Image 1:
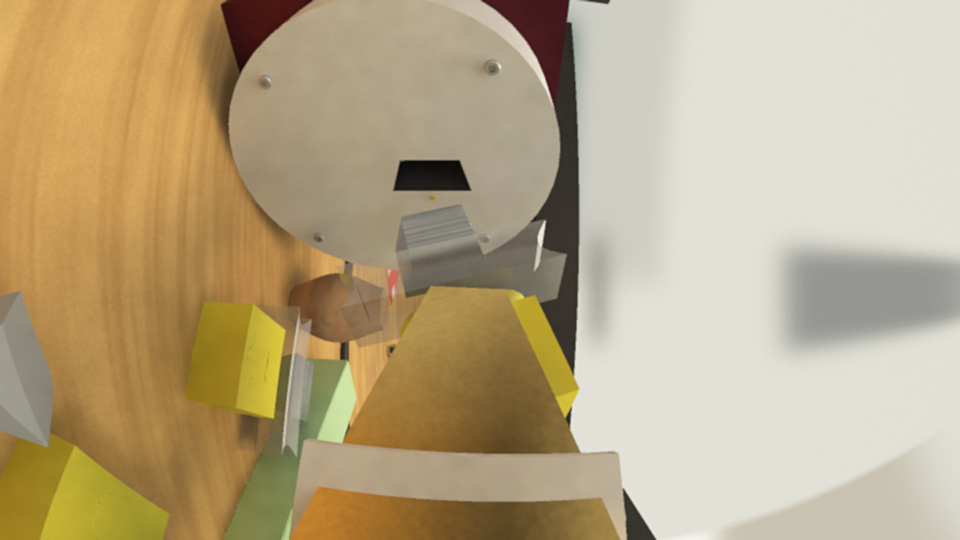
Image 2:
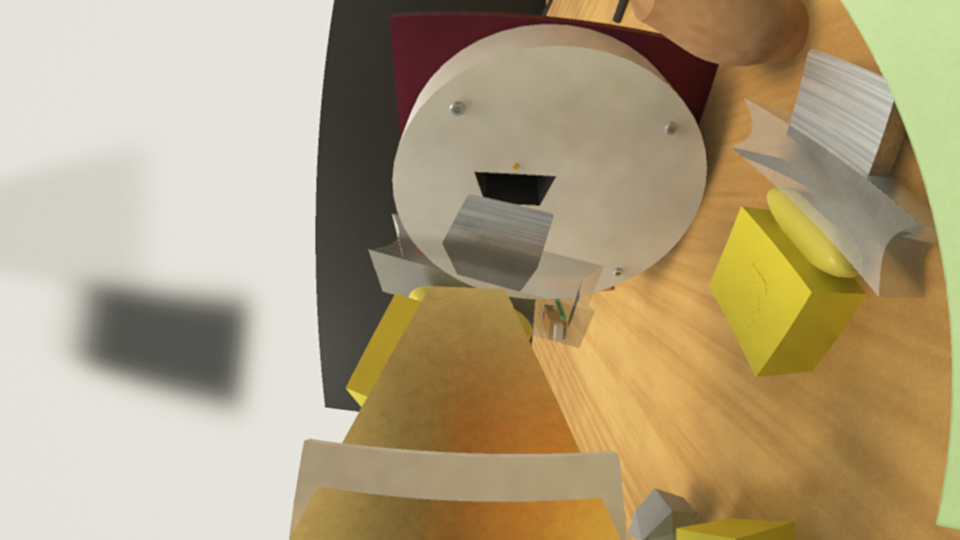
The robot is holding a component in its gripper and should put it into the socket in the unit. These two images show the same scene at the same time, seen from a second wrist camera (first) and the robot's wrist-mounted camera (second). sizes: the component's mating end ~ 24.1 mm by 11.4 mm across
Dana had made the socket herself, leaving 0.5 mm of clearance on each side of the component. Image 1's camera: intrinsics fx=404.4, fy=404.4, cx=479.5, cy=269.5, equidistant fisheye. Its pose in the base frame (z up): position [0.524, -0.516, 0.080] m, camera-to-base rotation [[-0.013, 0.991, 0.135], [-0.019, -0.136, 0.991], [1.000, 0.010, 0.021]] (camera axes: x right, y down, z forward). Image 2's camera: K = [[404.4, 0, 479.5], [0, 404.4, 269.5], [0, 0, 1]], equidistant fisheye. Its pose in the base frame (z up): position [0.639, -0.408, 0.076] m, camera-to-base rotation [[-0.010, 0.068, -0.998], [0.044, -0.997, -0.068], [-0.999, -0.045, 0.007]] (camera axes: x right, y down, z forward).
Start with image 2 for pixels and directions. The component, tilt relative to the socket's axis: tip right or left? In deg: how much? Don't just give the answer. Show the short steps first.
Tip at (510, 217)
20 mm back along its center line: (487, 272)
If it were straight, that would be at (511, 272)
The difference has a component of 23.6 px left
At about 4.07 px/mm, that's 23.6 / 4.07 = 5.8 mm
Its rear end leans asin(5.8 / 20) = 17° that way, so its tip points right
Answer: 17 deg right

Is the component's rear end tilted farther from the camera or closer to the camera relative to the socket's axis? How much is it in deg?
2 deg farther

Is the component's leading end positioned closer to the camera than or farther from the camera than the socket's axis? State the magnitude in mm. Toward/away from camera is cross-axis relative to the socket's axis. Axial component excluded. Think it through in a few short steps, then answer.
Image 2: tip at (510, 217), socket at (513, 189)
Image 1: tip at (432, 224), socket at (430, 175)
Let g be the gap along the axis, d the offset away from image 2's camera, and s the offset to the right in image 2
s ≈ -1.4 mm
In image 2 it looks 7.8 mm out along the axis: 0.61 g + 0.79 d + 0.01 s = 7.8
In image 1 it looks 13.7 mm out along the axis: 0.64 g - 0.74 d + 0.2 s = 13.7
Solving: g = 17.6 mm, d = -3.7 mm
Answer: 3.7 mm closer

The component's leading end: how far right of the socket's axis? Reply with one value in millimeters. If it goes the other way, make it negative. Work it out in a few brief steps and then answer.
Tip at (510, 217), socket at (513, 189)
Gap along the axis ≈ 17.6 mm
Pushed straight in, it lands at (509, 180)
Its miss has a component of 4.5 px left
Scale that way ≈ 3.19 px/mm
Offset = 4.5 / 3.19 = 1.4 mm
Answer: -1.4
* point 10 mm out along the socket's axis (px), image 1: (427, 197)
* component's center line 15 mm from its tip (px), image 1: (445, 261)
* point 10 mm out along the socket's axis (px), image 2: (514, 210)
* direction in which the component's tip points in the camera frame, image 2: [0.32, -0.75, 0.57]
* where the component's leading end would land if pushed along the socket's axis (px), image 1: (437, 184)
